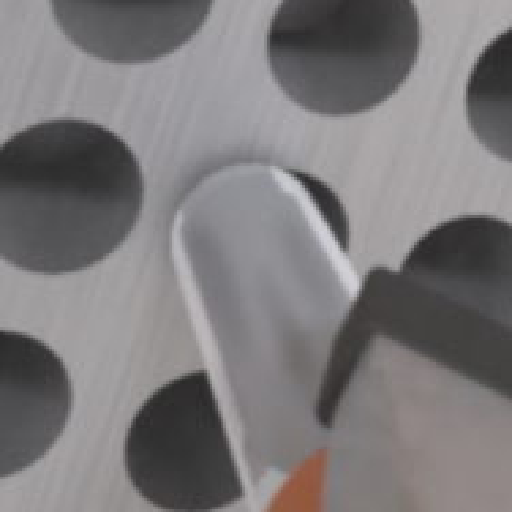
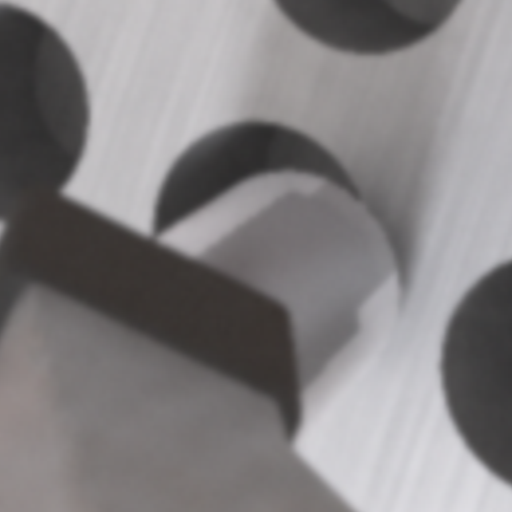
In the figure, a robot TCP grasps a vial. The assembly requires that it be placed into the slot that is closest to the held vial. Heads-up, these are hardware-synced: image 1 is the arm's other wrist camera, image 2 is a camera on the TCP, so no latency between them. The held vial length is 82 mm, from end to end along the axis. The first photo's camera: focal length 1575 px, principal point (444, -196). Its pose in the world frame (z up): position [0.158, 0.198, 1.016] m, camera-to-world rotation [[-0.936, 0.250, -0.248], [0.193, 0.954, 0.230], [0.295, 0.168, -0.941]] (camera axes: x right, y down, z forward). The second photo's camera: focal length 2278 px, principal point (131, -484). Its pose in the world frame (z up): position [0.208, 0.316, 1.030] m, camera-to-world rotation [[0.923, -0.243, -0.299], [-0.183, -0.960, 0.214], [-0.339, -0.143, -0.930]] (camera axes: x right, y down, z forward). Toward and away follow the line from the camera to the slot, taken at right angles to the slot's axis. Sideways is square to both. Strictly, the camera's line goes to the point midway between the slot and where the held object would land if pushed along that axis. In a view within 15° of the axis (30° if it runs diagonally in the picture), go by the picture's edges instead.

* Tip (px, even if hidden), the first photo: (244, 232)
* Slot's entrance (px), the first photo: (273, 243)
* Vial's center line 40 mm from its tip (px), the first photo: (306, 376)
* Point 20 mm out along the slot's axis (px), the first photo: (305, 315)
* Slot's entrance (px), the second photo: (259, 237)
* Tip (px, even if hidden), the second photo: (296, 279)
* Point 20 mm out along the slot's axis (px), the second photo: (189, 274)
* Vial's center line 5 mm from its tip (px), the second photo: (281, 292)
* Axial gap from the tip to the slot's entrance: 2.1 mm
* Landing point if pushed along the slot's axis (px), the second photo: (303, 275)
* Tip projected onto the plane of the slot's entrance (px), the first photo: (241, 225)
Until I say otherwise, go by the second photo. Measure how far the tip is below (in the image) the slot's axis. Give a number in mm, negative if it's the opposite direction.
4.7
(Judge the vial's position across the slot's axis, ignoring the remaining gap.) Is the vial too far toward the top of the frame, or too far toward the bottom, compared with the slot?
Too far toward the bottom
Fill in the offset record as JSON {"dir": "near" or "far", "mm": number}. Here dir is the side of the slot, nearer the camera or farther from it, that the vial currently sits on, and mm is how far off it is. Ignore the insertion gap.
{"dir": "near", "mm": 2.0}
